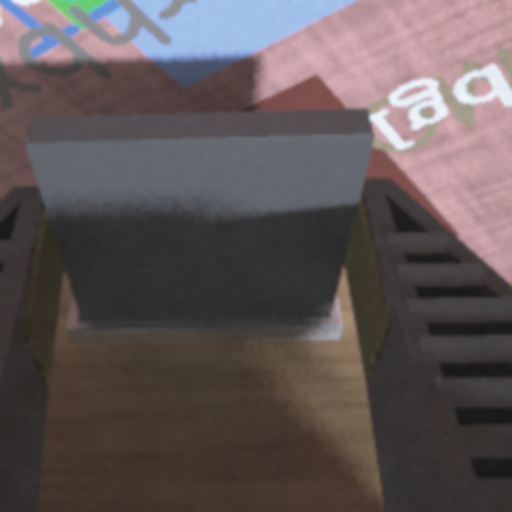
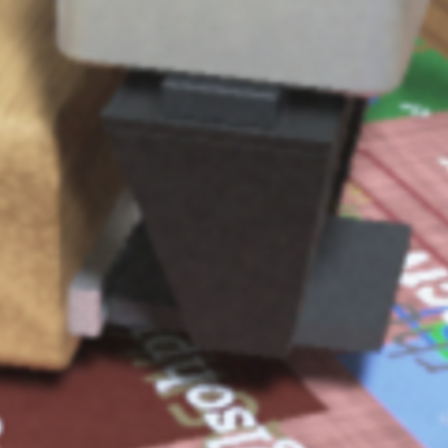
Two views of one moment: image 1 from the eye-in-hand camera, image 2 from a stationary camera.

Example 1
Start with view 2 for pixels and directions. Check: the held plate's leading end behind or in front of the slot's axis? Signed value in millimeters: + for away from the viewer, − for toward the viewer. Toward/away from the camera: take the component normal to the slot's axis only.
0

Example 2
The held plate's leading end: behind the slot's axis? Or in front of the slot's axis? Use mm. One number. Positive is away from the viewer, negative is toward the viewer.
0
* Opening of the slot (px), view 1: [203, 305]
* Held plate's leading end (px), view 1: [205, 302]
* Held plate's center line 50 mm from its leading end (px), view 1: [199, 133]
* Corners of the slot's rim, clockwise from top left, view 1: [80, 293], [327, 289], [331, 317], [77, 322]
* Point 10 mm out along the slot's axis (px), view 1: [202, 280]
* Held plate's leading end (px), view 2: [136, 256]
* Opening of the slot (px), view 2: [129, 254]
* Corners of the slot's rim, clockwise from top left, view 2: [156, 191], [156, 217], [101, 323], [100, 296]
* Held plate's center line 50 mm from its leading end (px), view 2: [388, 285]
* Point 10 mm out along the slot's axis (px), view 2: [180, 260]
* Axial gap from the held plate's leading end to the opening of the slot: 1 mm
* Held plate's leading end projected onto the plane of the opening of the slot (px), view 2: [129, 255]
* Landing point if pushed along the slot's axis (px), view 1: [205, 305]

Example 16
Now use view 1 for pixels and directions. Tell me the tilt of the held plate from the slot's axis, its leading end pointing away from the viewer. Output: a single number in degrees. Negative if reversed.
0

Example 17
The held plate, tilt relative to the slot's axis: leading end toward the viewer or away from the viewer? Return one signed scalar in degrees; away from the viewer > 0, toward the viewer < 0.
0
